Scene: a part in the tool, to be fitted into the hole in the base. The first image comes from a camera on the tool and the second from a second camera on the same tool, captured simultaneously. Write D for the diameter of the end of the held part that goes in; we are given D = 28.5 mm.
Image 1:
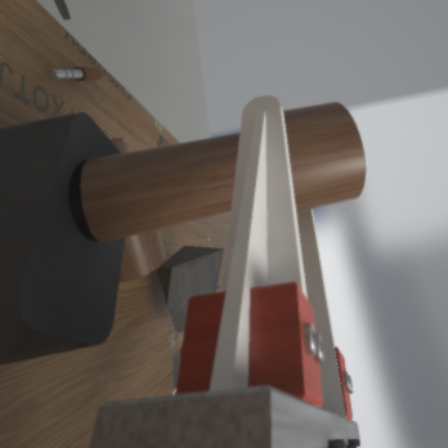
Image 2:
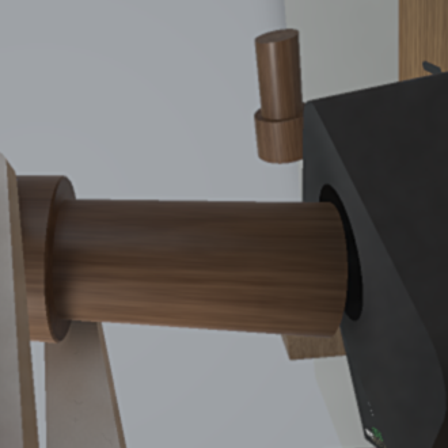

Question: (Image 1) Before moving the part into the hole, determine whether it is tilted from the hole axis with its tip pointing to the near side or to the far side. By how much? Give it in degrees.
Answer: 11° to the near side
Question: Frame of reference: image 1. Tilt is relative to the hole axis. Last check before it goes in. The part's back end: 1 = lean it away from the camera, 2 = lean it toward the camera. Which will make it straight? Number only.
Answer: 2
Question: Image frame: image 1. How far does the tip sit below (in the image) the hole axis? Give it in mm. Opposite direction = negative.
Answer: 0
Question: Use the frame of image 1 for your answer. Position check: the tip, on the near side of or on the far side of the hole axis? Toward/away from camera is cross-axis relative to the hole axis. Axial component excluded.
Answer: near side
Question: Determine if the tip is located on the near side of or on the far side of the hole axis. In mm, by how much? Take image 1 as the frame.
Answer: 3 mm to the near side
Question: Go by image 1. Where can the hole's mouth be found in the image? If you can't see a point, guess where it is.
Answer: (95, 199)
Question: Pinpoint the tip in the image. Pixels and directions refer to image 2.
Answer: (326, 269)
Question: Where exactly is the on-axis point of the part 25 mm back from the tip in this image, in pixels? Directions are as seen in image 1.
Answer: (174, 184)
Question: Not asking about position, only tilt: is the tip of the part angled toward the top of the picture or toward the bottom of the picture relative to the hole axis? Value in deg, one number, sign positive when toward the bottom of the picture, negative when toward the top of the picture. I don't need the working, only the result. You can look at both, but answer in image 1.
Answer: 0
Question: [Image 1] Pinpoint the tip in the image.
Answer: (98, 200)
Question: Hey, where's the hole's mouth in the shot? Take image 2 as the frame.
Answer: (338, 251)
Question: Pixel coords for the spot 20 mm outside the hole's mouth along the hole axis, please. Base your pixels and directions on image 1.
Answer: (152, 188)
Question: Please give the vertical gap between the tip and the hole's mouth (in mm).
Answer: 3
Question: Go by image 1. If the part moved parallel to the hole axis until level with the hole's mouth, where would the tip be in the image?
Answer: (90, 201)
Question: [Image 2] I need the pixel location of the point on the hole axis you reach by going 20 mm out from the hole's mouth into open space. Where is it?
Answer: (238, 265)
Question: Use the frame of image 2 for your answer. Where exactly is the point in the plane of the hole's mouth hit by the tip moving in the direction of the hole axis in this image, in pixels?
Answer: (341, 267)
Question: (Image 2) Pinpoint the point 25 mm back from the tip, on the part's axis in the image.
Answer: (203, 264)
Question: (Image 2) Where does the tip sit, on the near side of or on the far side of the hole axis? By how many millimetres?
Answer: 1 mm to the far side
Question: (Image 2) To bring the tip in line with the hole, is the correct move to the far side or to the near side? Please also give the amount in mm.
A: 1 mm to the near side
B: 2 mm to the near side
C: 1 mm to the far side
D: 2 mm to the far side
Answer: A
